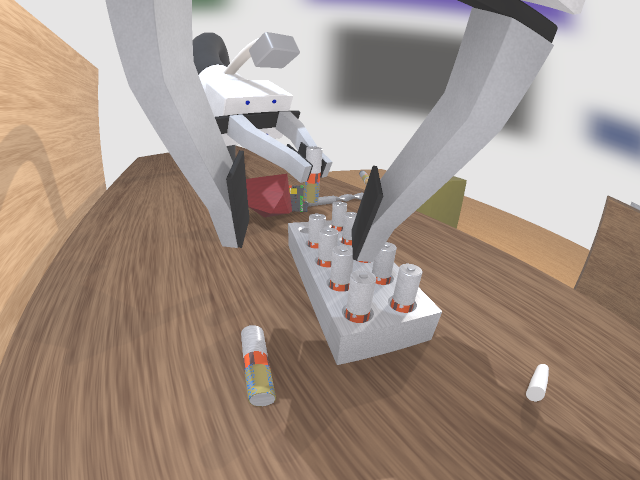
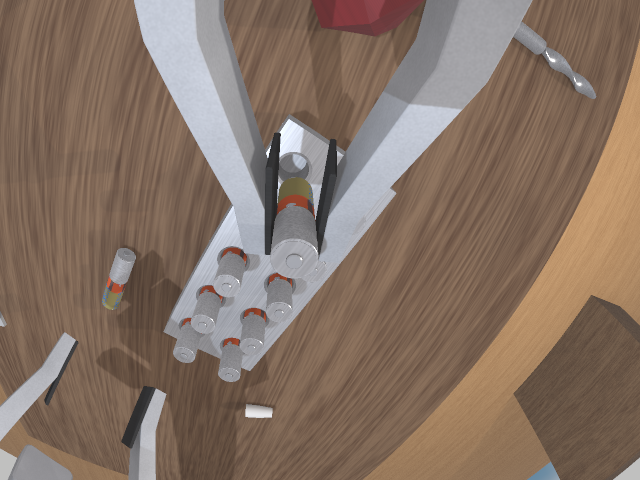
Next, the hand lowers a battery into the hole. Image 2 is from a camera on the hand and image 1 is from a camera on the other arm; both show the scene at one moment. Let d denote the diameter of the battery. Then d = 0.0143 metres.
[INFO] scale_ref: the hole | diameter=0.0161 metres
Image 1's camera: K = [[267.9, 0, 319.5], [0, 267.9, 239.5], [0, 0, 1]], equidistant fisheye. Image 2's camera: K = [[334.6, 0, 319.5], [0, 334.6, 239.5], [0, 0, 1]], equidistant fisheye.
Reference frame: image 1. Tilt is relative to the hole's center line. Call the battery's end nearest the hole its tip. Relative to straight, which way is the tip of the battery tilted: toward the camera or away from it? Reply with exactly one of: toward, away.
away
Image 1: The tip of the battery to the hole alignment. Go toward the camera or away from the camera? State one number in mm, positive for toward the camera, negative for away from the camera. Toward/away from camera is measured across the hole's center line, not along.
-1
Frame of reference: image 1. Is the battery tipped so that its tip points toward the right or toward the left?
Its tip points toward the left.
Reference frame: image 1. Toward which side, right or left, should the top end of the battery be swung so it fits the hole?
left
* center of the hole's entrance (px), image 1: (308, 229)
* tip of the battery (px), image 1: (310, 200)
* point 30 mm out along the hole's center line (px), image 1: (308, 200)
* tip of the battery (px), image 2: (295, 192)
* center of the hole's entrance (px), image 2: (293, 170)
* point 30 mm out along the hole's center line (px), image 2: (293, 188)
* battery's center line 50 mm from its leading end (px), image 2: (294, 260)
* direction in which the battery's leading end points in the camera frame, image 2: [-0.06, -0.52, 0.85]
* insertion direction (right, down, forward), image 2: [-0.08, -0.45, 0.89]
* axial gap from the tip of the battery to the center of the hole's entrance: 30 mm
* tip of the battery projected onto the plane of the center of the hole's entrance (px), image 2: (294, 173)
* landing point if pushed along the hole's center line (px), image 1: (309, 229)
